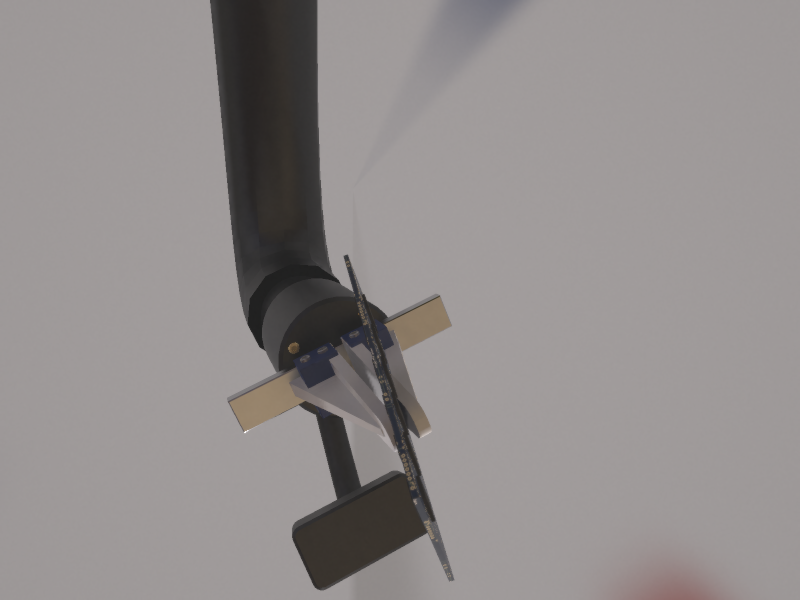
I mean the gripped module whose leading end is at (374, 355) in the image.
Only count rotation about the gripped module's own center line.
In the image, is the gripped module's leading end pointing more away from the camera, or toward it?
Toward
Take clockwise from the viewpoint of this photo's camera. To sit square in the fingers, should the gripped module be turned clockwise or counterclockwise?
Counterclockwise
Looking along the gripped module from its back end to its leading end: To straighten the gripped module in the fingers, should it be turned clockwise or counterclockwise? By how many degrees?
Clockwise, 14 degrees
